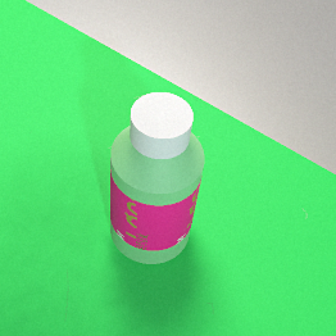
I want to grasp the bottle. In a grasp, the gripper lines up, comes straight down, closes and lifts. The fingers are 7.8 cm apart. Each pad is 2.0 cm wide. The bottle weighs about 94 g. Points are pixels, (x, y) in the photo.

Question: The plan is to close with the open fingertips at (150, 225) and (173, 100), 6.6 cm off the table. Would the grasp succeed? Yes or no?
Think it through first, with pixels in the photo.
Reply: Way in: clear.
The fingers overlap it by 3.1 cm from their tips.
Width at the pads: 4.4 cm
Once gripped, the pads press on it head-on.
Weight: about 94 g
Center of mass: (154, 185), 0.3 cm horizontally from the middle of where it's gripped
The pads can hold that.
Answer: Yes
